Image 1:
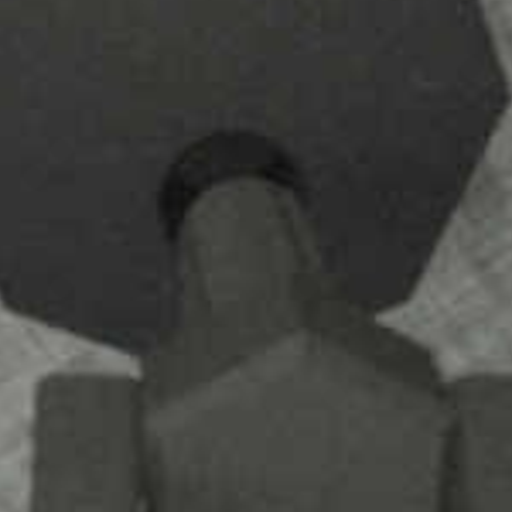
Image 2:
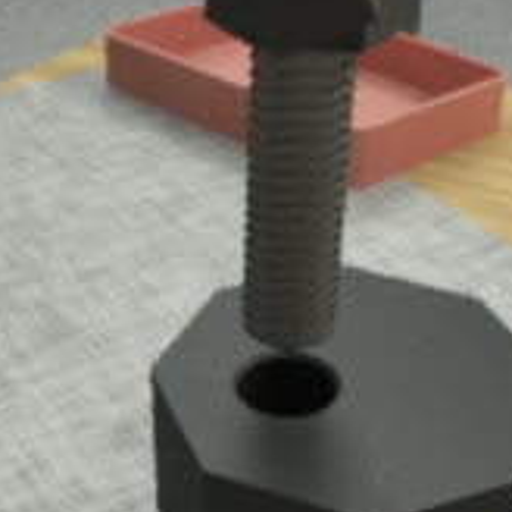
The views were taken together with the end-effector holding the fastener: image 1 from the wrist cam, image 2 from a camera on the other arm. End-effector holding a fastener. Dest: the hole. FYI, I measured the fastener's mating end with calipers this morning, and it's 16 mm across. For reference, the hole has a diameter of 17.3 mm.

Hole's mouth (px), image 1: (233, 206)
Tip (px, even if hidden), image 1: (244, 240)
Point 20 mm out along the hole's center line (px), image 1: (243, 258)
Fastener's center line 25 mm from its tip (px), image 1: (260, 317)
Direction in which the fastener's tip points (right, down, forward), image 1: [0.00, -0.46, 0.89]
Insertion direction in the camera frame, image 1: [0.00, -0.46, 0.89]
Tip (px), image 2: (288, 324)
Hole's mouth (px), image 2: (286, 382)
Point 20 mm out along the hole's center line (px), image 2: (292, 284)
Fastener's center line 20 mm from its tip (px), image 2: (294, 217)
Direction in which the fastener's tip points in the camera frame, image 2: [-0.04, 0.80, 0.60]
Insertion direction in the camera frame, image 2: [-0.04, 0.80, 0.60]
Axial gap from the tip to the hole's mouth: 0.0125 m
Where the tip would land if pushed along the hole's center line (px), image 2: (285, 384)
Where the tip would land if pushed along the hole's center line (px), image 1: (237, 208)
